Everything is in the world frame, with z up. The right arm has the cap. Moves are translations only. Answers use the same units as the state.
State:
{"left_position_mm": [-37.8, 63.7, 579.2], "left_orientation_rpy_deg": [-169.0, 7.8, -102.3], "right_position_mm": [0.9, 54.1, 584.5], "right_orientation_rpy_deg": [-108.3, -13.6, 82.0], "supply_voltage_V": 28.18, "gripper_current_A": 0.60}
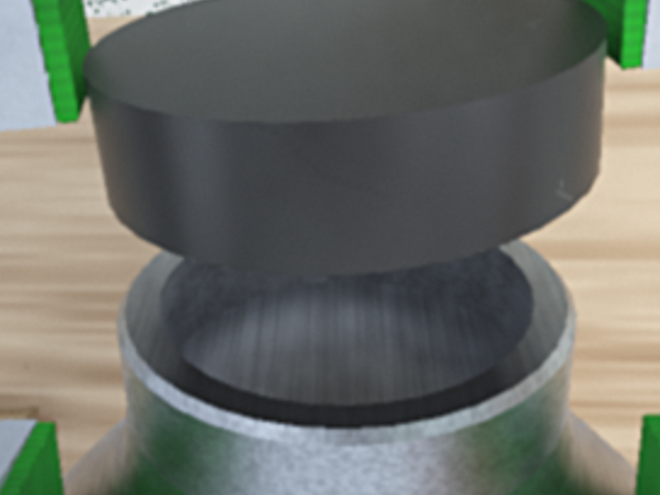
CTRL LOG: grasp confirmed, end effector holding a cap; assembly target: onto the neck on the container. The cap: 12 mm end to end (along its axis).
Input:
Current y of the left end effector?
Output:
63.7 mm
